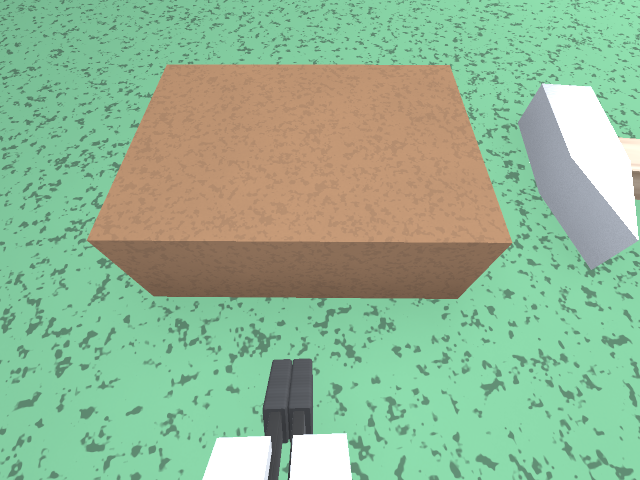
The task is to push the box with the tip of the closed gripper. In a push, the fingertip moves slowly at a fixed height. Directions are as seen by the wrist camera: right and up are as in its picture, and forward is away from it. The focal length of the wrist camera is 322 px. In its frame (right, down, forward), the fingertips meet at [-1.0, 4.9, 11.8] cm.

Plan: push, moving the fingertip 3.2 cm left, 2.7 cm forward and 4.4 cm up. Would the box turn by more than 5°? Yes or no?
Yes
